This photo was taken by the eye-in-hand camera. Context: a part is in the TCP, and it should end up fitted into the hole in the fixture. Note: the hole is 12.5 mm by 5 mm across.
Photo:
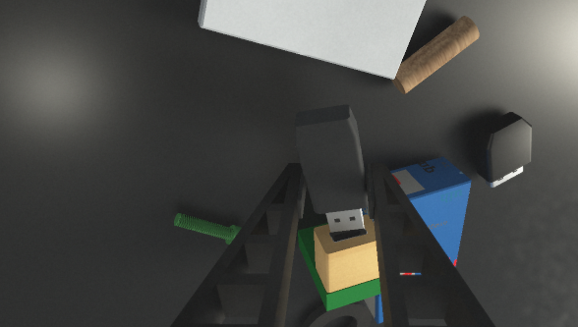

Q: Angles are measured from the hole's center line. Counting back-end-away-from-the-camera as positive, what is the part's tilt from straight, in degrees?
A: -5 degrees

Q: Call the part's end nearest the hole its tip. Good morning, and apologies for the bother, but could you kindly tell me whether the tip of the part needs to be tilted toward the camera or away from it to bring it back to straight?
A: Toward

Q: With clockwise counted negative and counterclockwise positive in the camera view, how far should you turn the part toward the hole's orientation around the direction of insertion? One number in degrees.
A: +22°

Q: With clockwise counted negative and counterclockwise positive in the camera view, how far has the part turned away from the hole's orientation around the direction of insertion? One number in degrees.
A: -22°

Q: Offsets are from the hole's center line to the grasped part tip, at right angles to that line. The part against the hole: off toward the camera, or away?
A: away

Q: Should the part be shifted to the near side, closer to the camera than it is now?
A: Yes

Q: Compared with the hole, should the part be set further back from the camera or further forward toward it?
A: Further forward

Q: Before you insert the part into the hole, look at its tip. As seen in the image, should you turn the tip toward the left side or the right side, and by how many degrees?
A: The left side, 10 degrees

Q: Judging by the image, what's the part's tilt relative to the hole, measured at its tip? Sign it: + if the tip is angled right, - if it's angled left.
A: 10°

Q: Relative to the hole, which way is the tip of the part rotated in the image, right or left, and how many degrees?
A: Right, 10 degrees
